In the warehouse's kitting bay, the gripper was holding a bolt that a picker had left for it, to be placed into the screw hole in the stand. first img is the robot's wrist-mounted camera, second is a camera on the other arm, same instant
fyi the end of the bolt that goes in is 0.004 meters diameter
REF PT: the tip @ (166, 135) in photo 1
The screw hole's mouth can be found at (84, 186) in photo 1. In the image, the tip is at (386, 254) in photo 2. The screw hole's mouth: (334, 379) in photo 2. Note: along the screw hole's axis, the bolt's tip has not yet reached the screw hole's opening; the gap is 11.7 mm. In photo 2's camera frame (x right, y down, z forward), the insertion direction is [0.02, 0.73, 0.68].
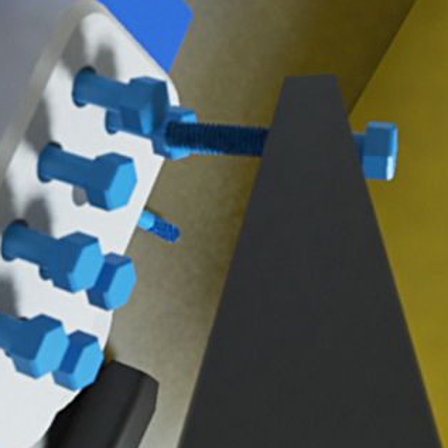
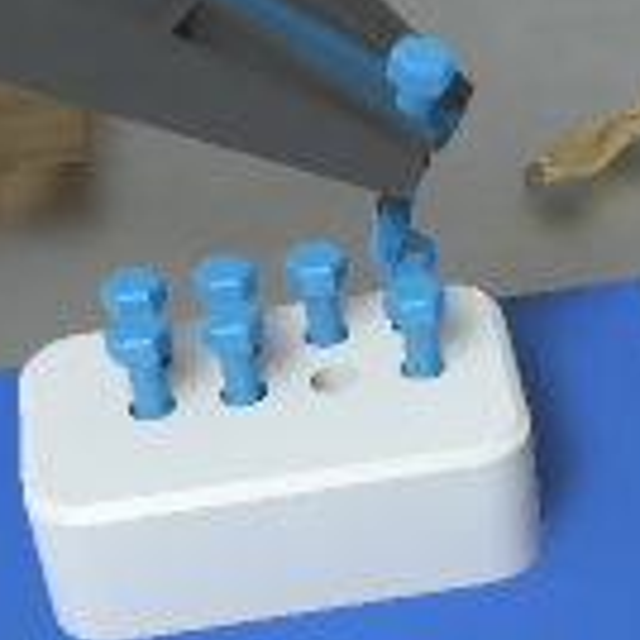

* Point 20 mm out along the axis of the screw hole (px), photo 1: (217, 229)
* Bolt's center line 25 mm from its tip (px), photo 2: (419, 76)
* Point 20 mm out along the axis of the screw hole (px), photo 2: (309, 231)
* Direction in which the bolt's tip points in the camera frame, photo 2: [-0.25, 0.64, 0.72]
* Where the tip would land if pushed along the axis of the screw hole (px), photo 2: (398, 339)
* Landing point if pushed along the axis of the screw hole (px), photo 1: (88, 112)
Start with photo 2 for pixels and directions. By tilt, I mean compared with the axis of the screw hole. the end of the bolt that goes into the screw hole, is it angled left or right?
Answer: left
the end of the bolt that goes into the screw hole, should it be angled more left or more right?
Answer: right
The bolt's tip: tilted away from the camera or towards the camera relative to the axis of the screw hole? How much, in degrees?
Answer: Away, 8 deg
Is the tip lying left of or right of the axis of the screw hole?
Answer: Right
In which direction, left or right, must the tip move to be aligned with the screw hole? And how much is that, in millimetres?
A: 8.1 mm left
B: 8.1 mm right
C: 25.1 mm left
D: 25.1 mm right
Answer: A
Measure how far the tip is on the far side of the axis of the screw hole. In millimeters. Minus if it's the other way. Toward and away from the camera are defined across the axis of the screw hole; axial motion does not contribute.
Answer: 6.3
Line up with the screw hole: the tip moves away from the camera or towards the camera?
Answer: Towards
